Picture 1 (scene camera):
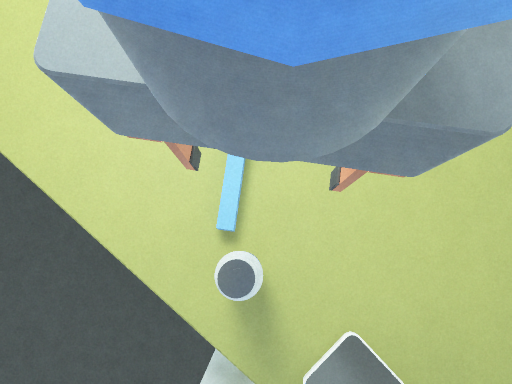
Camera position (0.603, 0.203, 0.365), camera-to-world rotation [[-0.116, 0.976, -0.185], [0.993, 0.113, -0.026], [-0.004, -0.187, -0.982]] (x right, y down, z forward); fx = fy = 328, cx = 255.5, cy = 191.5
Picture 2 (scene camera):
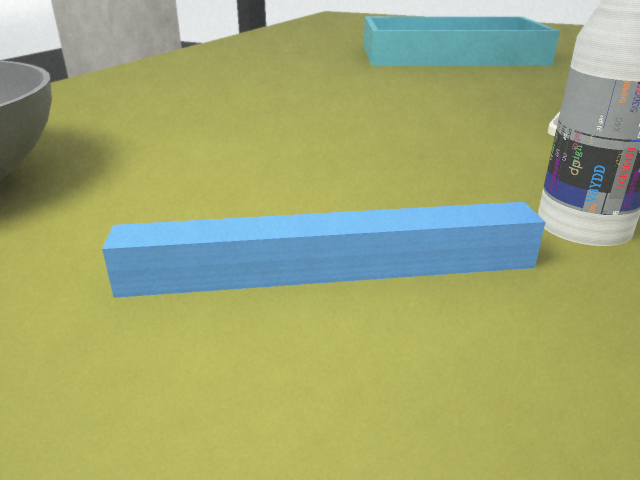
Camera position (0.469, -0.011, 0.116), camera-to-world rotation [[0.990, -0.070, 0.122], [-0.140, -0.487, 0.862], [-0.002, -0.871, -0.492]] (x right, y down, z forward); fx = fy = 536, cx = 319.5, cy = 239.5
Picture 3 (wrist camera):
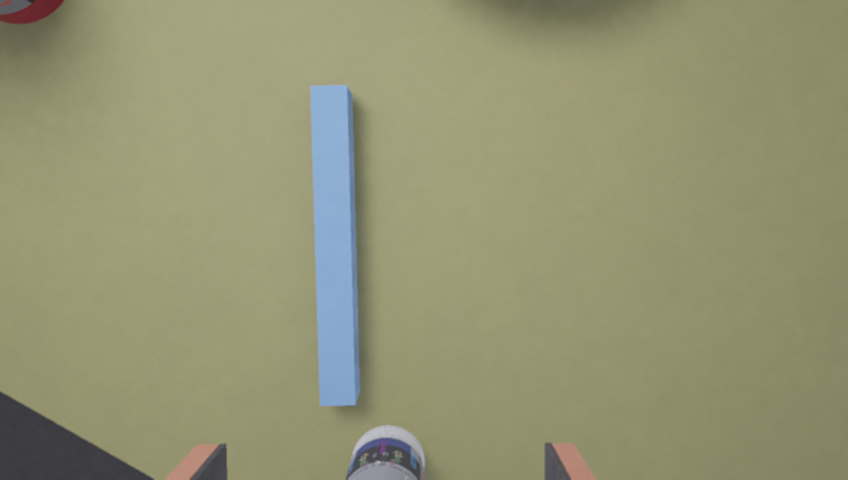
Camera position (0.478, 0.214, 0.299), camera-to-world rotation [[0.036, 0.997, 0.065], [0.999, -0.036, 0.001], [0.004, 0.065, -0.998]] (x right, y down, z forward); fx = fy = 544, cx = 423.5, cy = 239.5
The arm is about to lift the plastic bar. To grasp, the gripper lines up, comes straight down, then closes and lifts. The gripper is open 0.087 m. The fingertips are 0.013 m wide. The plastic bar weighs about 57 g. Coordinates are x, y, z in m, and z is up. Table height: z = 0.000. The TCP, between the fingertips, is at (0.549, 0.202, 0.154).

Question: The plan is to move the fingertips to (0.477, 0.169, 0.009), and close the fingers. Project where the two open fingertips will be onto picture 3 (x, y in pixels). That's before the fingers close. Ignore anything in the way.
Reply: (254, 205) and (417, 205)

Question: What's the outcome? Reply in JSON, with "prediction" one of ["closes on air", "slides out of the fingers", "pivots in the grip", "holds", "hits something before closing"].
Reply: {"prediction": "holds"}
